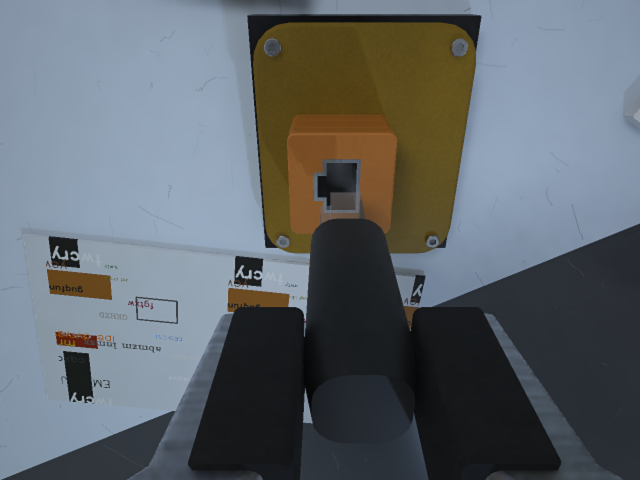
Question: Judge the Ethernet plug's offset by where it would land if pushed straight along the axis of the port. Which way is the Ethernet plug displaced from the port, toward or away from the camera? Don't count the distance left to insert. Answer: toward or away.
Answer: away
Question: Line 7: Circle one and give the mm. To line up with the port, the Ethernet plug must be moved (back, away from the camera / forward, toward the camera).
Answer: Forward, toward the camera, 3.1 mm
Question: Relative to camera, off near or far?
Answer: Far
